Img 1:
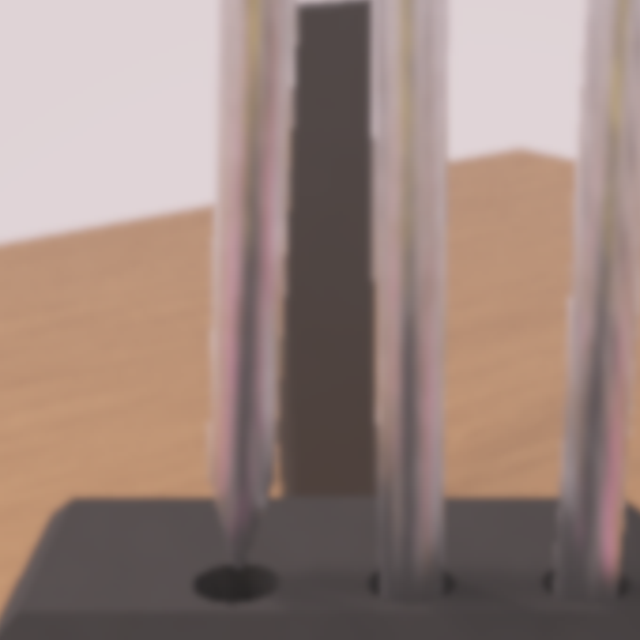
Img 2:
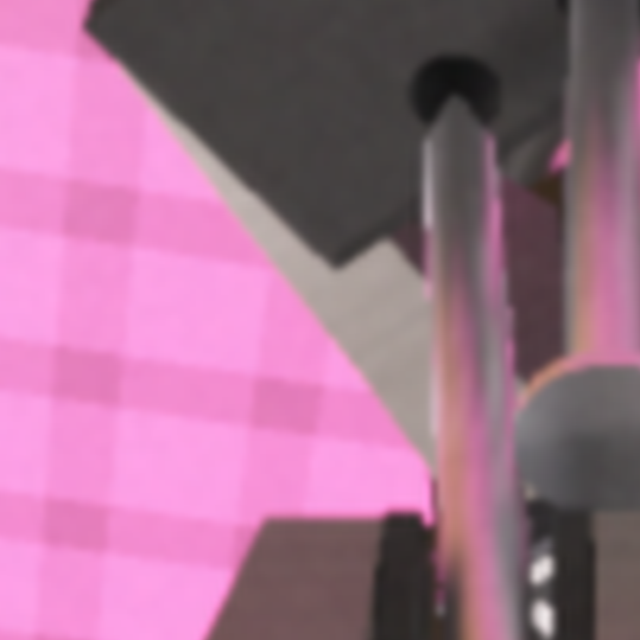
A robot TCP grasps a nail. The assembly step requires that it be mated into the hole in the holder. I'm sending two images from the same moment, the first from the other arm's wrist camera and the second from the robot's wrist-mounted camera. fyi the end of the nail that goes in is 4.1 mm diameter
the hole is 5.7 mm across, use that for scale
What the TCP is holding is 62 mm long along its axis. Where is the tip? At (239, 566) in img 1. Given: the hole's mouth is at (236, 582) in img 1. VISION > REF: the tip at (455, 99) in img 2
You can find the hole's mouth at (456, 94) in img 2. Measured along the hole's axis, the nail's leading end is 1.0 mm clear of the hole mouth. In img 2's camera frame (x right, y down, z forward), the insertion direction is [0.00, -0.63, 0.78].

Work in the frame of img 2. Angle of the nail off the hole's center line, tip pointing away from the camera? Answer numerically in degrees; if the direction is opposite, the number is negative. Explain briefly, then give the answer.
If it were straight, the nail would be seen about 32° from end-on
It's seen about 29° from end-on
Its tail end leans 32 - 29 = 3° nearer to the camera, so its tip points further from the camera
=> 3
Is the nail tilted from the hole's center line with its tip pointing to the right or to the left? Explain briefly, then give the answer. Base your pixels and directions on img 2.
Tip at (455, 99)
30 mm back along its center line: (475, 395)
If it were straight, that would be at (431, 420)
The difference has a component of 41.4 px to the right
At about 20.05 px/mm, that's 41.4 / 20.05 = 2.1 mm
Its tail end leans asin(2.1 / 30) = 4° that way, so its tip points to the left
=> left
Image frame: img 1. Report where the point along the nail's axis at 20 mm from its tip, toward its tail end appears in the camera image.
(249, 255)
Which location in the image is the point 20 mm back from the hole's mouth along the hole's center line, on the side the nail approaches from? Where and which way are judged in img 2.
(441, 294)
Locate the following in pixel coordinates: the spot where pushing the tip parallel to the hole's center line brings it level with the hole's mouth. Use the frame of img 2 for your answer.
(455, 90)
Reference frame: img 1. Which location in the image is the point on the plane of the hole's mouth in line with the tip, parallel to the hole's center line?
(240, 581)
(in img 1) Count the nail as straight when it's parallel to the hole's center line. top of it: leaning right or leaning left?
right
